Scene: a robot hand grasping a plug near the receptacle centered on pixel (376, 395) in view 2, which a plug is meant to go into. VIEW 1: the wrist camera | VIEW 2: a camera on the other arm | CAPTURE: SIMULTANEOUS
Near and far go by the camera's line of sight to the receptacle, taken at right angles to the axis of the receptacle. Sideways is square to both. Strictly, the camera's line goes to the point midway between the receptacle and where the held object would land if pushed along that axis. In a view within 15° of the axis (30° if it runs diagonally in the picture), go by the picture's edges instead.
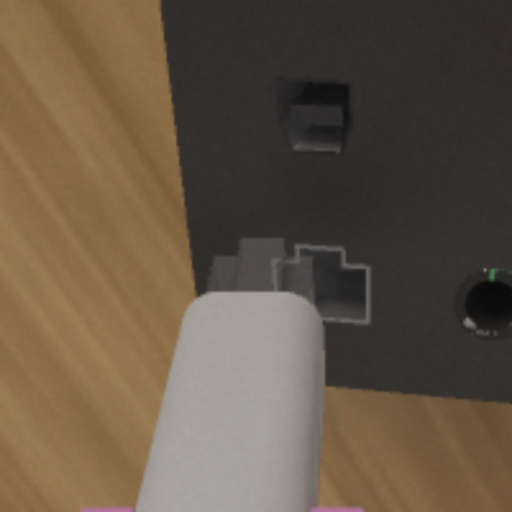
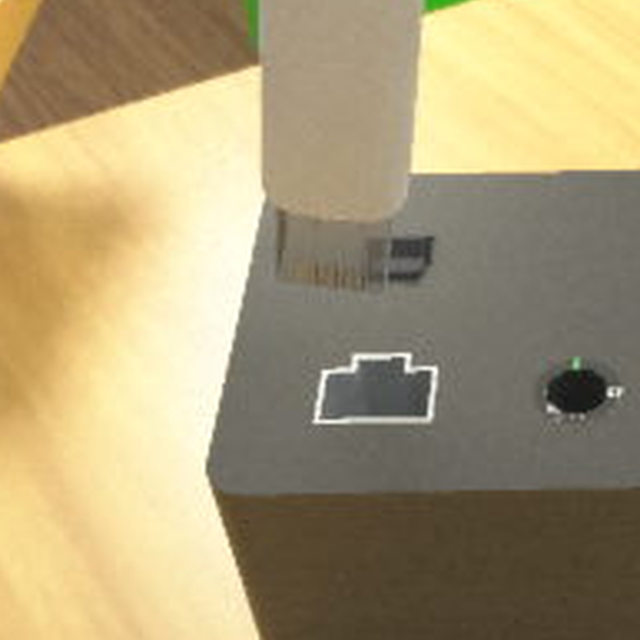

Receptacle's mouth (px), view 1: (321, 291)
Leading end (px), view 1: (265, 280)
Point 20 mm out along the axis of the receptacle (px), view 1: (283, 363)
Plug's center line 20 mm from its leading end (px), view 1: (252, 374)
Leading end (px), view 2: (334, 266)
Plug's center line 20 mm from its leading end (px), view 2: (338, 137)
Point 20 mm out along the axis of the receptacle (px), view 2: (348, 265)
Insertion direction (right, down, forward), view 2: [0.02, 0.67, 0.74]
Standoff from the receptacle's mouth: 13.2 mm
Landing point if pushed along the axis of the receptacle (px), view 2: (353, 350)
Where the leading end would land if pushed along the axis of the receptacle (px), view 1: (293, 237)
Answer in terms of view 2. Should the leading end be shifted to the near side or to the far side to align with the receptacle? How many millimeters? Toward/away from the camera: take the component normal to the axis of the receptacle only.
7.8 mm to the near side
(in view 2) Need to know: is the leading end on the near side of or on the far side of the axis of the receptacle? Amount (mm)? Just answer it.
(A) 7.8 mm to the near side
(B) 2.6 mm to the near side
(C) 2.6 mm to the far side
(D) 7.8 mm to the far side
D
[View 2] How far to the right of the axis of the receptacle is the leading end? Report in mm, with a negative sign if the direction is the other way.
-1.5
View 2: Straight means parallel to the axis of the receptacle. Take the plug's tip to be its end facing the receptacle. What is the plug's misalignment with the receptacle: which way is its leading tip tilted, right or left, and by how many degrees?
Left, 9.5 degrees
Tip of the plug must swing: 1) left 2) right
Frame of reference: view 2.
2
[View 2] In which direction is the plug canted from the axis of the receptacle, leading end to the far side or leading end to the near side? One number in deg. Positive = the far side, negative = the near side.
7.3
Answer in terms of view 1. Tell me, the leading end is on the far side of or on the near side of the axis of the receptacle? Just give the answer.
Near side
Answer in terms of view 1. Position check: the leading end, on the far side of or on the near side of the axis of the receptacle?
Near side
